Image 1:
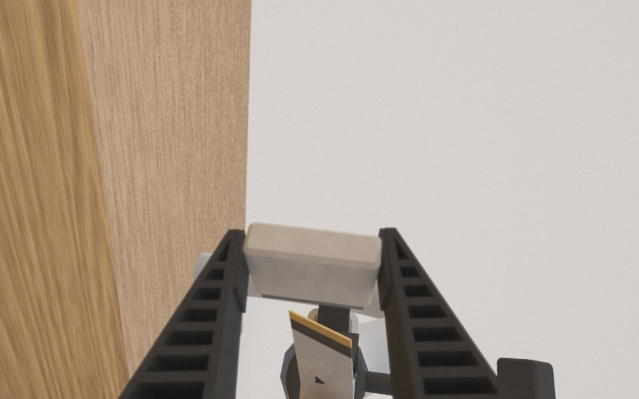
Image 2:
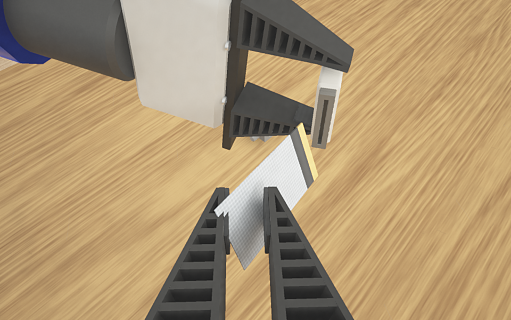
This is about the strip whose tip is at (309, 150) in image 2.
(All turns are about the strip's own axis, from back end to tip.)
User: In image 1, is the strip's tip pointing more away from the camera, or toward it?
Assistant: toward

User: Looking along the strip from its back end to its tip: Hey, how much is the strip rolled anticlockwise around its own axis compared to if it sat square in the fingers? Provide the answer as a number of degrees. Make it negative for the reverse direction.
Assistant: 24
